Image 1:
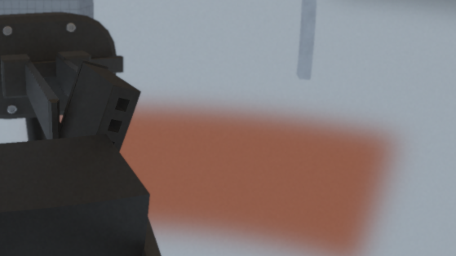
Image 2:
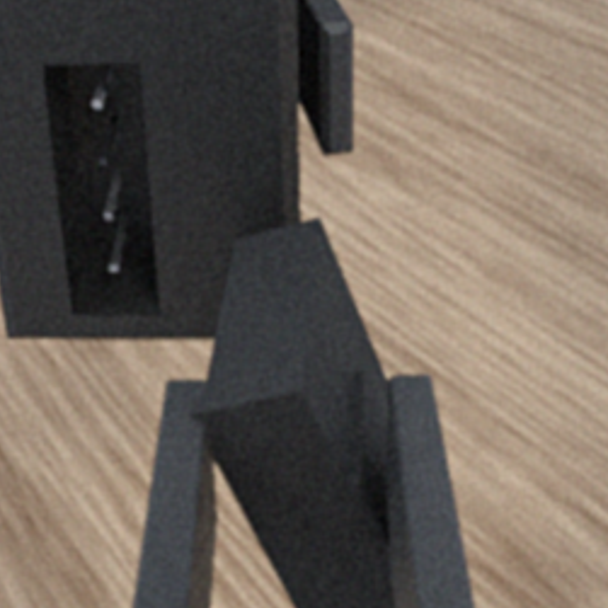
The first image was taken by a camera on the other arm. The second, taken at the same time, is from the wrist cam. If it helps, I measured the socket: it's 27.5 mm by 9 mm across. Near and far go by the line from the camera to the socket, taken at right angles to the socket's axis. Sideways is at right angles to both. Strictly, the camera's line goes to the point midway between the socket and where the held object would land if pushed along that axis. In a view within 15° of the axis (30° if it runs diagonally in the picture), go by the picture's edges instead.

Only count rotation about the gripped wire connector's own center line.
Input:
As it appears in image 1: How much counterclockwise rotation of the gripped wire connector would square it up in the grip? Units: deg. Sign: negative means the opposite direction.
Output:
19
